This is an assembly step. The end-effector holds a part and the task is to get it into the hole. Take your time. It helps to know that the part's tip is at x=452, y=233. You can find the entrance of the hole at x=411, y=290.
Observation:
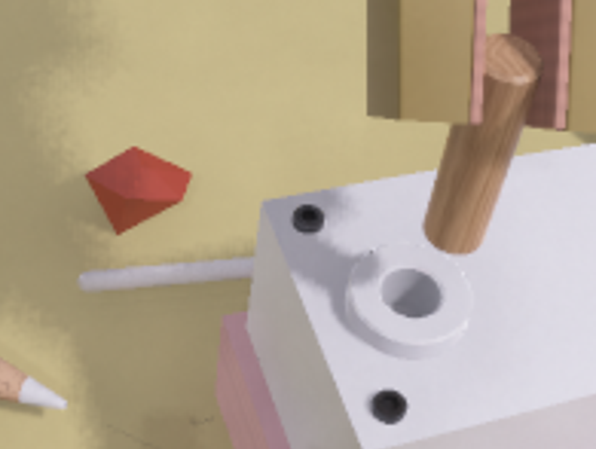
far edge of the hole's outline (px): x=418, y=268
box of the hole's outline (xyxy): [381, 266, 441, 315]
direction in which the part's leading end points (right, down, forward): [-0.08, 0.56, 0.82]
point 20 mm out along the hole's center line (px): x=440, y=195
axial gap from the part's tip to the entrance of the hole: 0.0157 m
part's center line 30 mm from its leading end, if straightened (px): x=508, y=57
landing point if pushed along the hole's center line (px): x=428, y=305

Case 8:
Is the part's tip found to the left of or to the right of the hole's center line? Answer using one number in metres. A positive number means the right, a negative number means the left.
0.0029

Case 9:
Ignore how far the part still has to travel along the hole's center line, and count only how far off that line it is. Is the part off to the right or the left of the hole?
It's off to the right.

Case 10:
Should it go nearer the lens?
No

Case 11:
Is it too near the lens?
Yes
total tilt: 0°
